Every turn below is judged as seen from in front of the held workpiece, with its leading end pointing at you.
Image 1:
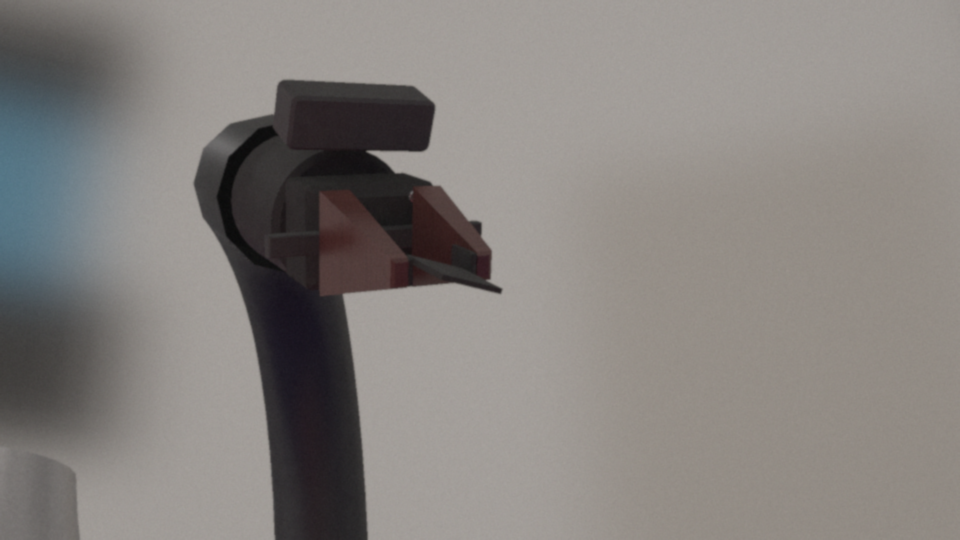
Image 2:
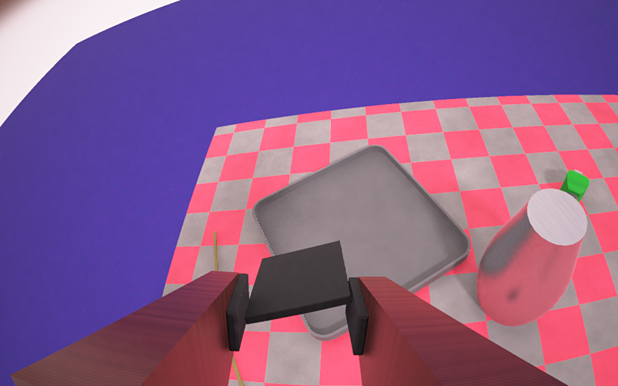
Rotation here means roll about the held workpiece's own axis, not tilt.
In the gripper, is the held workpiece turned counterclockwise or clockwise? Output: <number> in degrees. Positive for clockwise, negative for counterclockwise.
+17
